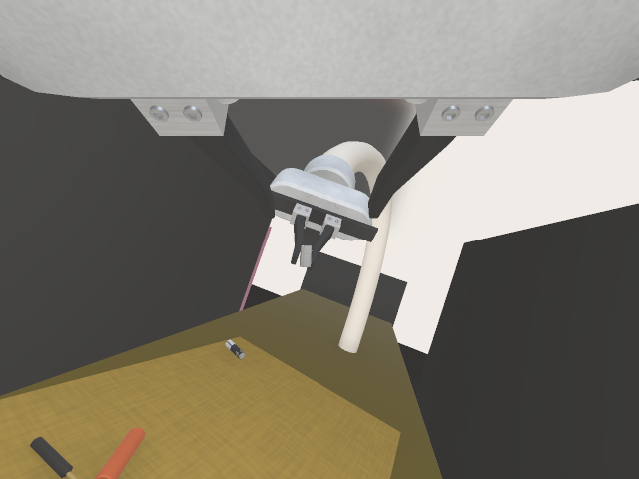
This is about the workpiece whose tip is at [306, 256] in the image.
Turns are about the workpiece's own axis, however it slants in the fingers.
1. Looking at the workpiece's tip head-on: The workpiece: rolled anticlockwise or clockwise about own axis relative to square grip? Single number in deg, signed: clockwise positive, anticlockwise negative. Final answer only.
-16
